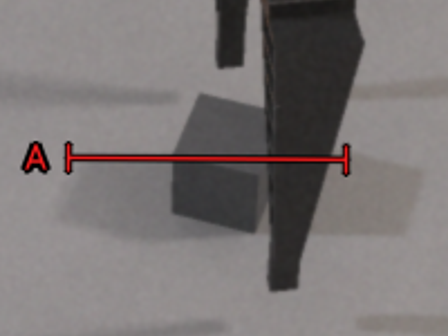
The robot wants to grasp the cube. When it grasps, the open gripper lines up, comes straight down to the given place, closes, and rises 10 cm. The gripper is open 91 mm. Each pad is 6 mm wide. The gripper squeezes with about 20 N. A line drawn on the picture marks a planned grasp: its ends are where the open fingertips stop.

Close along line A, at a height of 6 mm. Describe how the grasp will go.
It's held firmly, and lifts cleanly.
